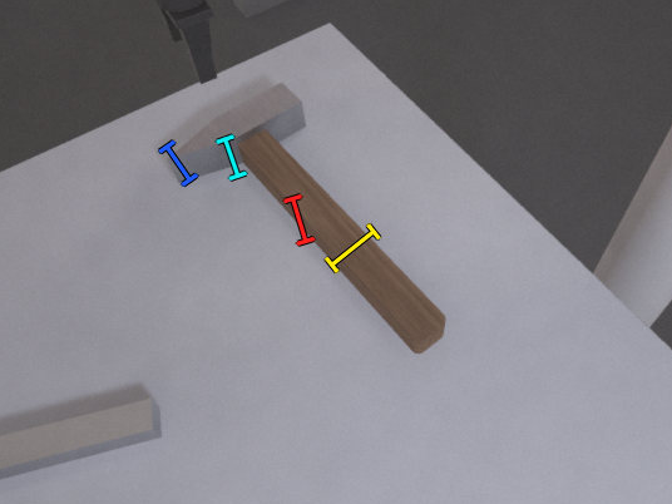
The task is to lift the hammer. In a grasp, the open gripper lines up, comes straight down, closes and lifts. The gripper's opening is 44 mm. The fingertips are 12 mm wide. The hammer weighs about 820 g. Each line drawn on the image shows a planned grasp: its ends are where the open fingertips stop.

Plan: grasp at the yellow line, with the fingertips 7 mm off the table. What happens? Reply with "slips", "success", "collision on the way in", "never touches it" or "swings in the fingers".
swings in the fingers
